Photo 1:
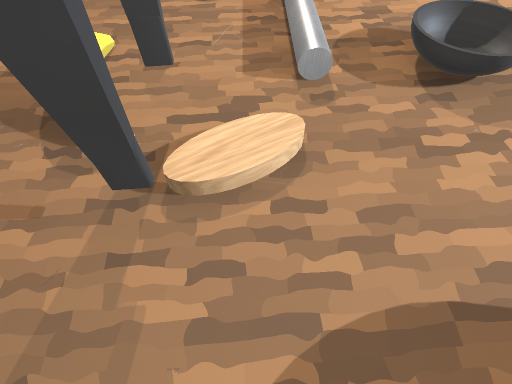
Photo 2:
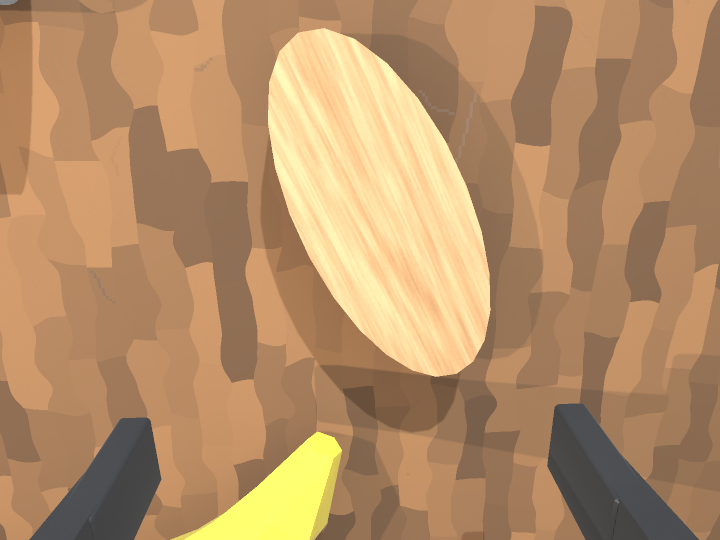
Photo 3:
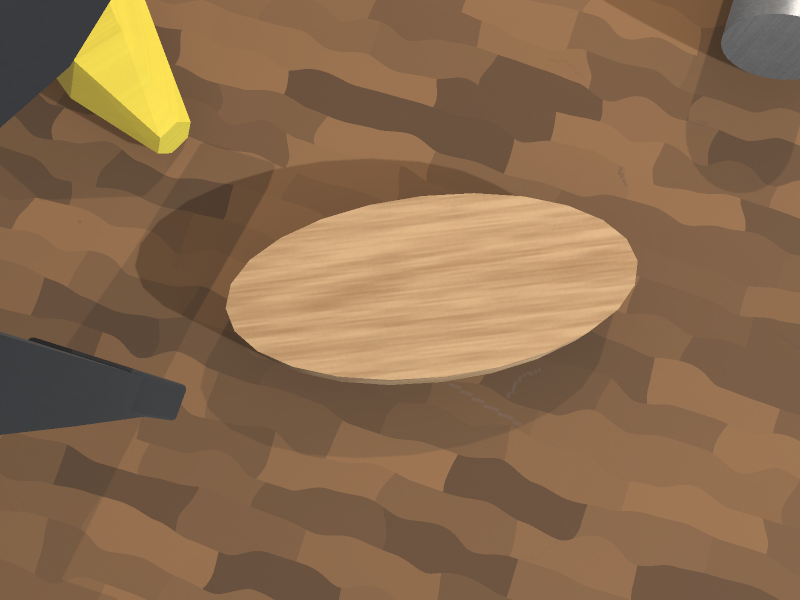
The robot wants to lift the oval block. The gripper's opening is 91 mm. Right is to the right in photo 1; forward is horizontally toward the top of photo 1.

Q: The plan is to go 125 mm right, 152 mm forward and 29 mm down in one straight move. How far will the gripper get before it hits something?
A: About 132 mm
